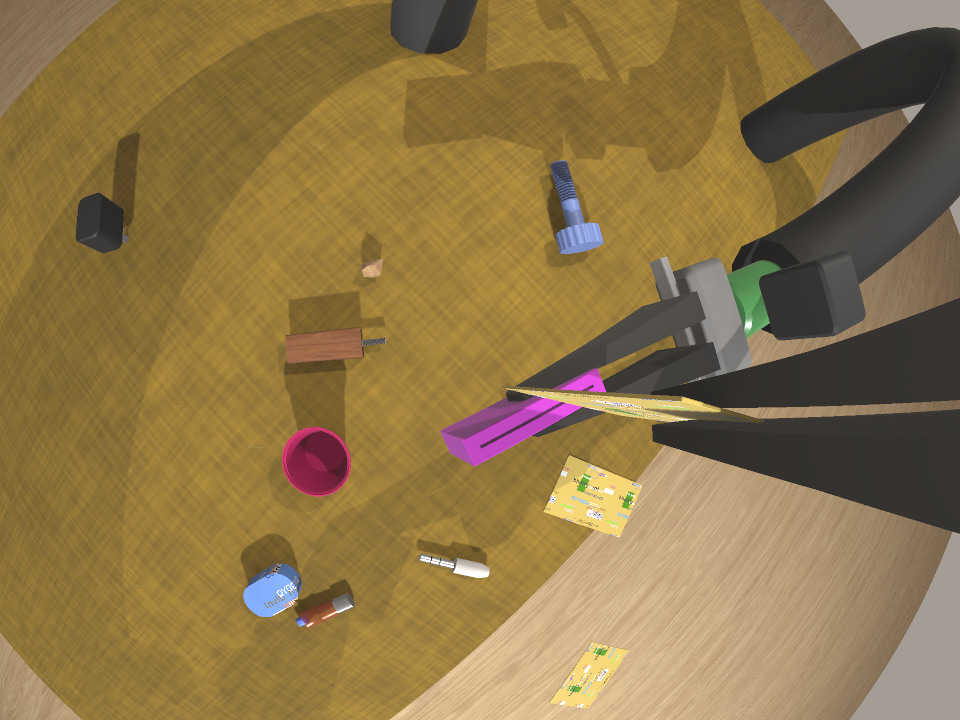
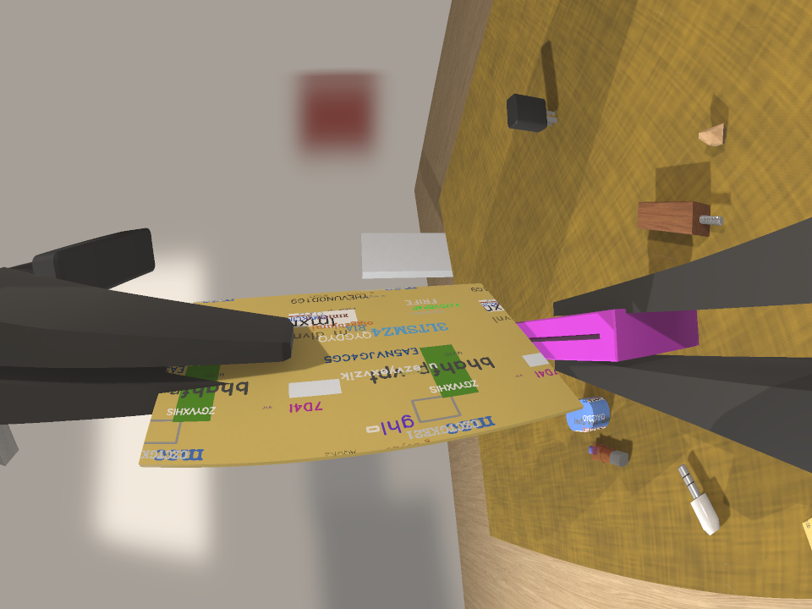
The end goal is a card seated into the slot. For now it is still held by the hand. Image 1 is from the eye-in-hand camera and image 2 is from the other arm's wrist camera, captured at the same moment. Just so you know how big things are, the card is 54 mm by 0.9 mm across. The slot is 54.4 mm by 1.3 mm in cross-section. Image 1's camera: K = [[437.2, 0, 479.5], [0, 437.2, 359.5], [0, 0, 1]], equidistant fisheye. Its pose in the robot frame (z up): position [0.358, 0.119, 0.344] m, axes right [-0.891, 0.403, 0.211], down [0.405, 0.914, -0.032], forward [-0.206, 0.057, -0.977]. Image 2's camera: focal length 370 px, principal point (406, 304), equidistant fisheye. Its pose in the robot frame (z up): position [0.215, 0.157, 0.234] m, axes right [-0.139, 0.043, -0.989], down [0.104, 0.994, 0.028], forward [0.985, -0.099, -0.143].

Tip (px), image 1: (567, 402)
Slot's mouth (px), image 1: (540, 415)
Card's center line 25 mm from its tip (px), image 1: (605, 406)
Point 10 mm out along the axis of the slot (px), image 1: (552, 416)
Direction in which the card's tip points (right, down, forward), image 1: [-0.33, 0.03, 0.94]
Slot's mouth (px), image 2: (534, 339)
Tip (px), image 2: (524, 334)
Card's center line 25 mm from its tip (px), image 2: (433, 345)
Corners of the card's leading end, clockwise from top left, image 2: (483, 285), (580, 401), (579, 404), (483, 287)
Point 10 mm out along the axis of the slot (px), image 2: (505, 342)
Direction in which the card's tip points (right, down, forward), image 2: [0.96, -0.07, 0.26]
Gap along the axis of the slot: 8.9 mm
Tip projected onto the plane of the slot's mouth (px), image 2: (551, 332)
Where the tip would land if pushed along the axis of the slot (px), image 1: (556, 401)
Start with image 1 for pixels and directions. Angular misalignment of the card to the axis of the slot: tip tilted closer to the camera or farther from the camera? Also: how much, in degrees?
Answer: 1 degree closer
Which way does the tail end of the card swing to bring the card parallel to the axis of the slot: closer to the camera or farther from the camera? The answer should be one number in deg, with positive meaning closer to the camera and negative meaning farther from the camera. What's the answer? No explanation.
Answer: 1
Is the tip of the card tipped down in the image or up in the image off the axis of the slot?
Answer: Up
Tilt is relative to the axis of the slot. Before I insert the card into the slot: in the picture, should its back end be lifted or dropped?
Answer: Lifted
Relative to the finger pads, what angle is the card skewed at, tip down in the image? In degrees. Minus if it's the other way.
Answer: -4
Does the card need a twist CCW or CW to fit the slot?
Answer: It needs a 37° twist CCW.
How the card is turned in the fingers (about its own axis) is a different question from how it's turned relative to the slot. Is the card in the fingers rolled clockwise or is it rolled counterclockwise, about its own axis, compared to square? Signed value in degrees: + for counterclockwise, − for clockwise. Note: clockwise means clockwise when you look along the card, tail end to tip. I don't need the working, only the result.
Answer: -15
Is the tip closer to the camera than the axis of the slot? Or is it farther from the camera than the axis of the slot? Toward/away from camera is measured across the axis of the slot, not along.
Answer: Farther
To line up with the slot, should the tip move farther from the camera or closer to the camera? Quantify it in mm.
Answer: 6.4 mm closer
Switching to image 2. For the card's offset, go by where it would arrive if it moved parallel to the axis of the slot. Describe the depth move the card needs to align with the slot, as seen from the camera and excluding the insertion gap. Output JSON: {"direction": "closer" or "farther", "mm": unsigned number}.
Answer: {"direction": "farther", "mm": 8.4}
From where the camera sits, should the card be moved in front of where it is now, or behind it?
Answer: behind
